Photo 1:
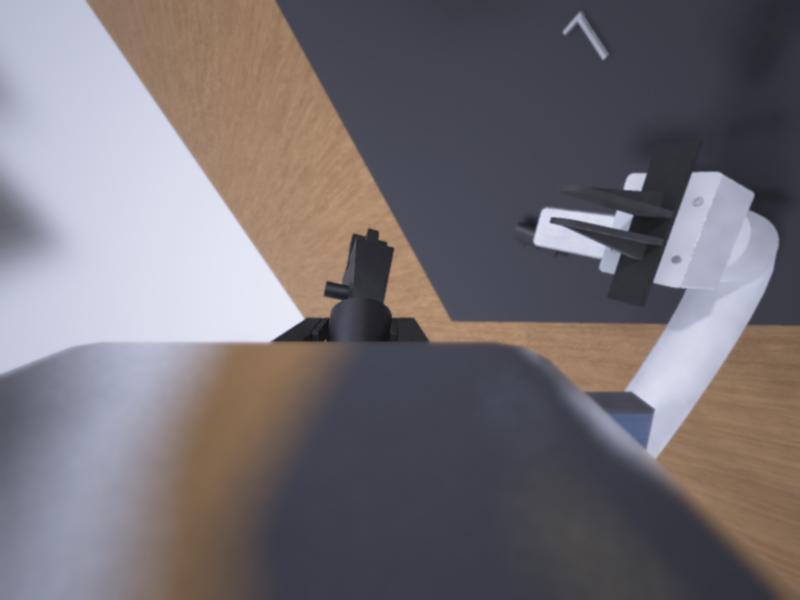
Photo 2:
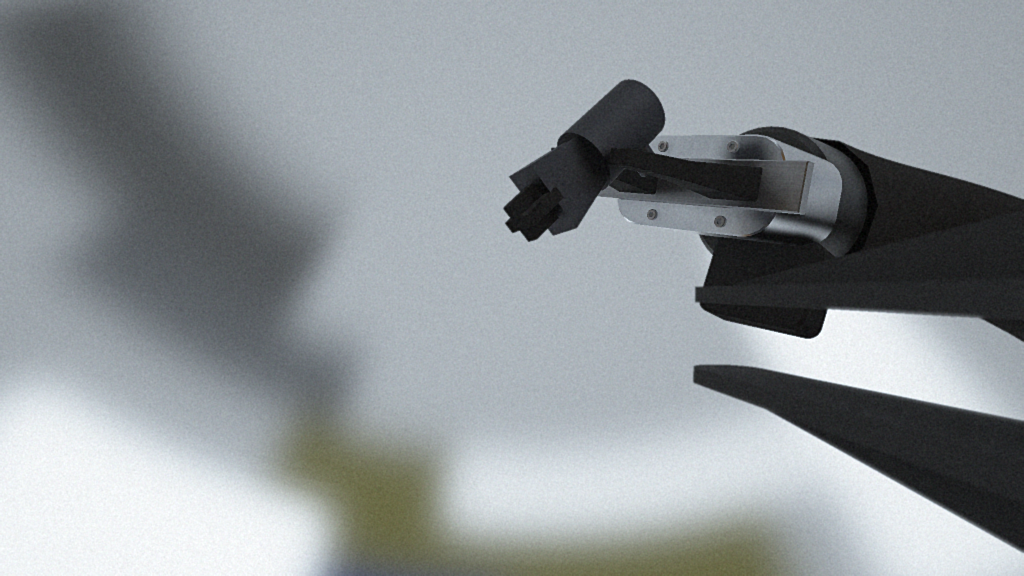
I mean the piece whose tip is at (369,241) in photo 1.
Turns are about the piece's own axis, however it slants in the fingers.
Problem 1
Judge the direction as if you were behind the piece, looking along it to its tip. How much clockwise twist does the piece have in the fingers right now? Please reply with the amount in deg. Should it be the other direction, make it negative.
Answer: 20

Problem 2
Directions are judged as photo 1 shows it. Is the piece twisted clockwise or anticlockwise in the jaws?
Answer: clockwise
